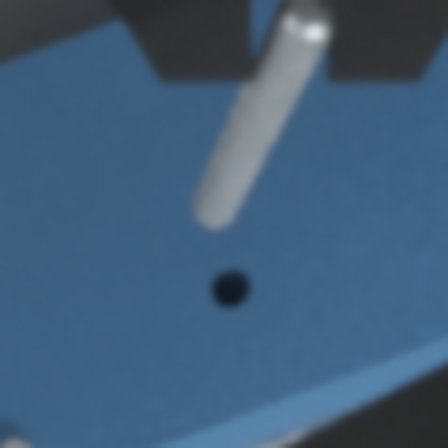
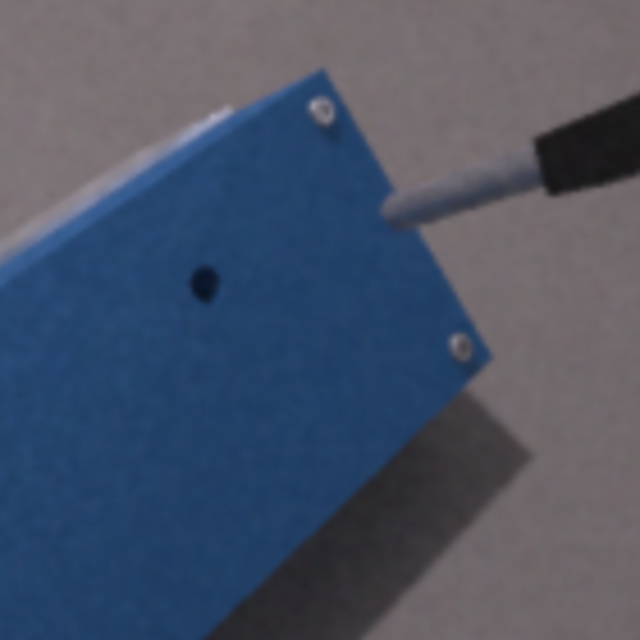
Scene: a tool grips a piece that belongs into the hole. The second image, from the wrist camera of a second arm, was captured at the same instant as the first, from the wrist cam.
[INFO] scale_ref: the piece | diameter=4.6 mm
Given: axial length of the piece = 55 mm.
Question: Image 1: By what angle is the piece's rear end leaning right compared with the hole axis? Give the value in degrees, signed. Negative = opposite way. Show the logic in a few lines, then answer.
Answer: Tip at (213, 208)
50 mm back along its center line: (299, 29)
If it were straight, that would be at (184, 35)
The difference has a component of 114.8 px right
At about 12.81 px/mm, that's 114.8 / 12.81 = 9.0 mm
Its rear end leans asin(9.0 / 50) = 10° that way, so its tip points left
So: 10
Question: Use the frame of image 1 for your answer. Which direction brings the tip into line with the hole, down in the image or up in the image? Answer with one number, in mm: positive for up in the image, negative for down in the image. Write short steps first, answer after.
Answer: Tip at (213, 208), hole at (230, 286)
Gap along the axis ≈ 42.8 mm
Pushed straight in, it lands at (227, 295)
Its miss has a component of 8.3 px down in the image
Scale that way ≈ 7.59 px/mm
Offset = 8.3 / 7.59 = 1.1 mm
So: 1.1
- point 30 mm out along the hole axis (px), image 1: (221, 228)
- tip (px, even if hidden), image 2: (396, 213)
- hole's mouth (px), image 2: (207, 285)
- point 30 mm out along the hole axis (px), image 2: (332, 243)
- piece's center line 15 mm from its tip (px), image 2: (464, 190)
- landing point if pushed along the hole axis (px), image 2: (207, 277)
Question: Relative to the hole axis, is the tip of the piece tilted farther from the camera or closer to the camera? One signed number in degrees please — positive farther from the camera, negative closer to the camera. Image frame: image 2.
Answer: 10
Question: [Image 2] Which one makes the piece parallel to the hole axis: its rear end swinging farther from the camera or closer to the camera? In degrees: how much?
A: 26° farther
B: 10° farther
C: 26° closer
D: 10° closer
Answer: B
